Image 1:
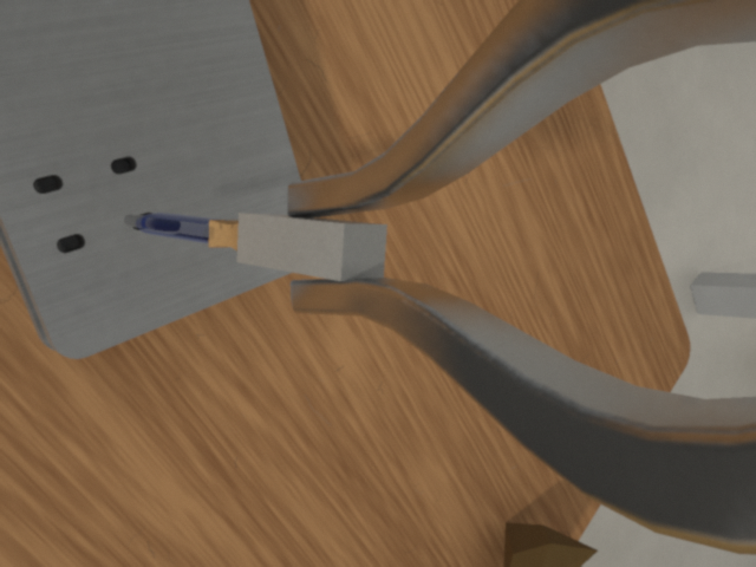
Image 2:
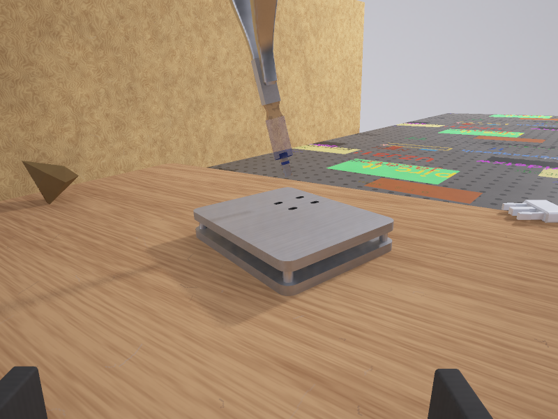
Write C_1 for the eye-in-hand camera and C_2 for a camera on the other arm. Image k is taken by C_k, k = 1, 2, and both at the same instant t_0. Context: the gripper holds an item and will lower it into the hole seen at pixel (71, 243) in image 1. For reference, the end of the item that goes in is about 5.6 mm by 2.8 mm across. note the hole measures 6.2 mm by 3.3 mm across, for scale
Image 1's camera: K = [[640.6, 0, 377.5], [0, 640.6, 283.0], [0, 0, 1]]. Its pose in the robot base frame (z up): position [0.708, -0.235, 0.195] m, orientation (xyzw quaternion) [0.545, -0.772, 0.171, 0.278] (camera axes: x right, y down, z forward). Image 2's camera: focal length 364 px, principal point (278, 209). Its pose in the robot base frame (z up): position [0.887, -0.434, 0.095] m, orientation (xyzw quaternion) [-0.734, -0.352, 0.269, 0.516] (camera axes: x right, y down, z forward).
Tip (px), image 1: (134, 220)
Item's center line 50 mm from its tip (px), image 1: (265, 238)
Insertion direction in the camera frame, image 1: [-0.62, -0.04, 0.79]
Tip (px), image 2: (288, 175)
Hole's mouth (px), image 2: (299, 197)
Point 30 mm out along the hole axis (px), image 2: (299, 155)
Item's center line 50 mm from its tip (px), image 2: (270, 100)
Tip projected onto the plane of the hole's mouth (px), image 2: (289, 201)
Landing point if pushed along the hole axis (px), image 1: (112, 223)
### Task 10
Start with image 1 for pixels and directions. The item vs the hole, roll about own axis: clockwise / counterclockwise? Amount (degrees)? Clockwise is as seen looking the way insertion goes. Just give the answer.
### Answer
Clockwise, 18 deg
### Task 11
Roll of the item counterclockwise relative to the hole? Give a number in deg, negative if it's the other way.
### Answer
-18
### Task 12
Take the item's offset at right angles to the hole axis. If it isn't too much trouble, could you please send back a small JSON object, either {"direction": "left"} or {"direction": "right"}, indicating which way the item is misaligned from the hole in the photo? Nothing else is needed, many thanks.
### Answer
{"direction": "right"}
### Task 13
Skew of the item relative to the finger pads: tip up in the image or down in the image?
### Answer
Up
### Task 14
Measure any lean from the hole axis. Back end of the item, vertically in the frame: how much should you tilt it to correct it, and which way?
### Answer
6°, up
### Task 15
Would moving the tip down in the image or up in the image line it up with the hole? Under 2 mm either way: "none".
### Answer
Down
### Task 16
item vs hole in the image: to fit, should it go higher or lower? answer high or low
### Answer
low
